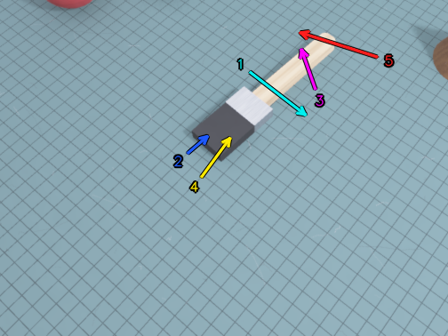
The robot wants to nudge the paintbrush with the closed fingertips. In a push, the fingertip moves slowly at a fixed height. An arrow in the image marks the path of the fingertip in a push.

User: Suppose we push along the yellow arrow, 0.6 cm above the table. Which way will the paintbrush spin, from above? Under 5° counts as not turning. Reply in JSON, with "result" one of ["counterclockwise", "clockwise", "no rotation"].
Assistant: {"result": "no rotation"}
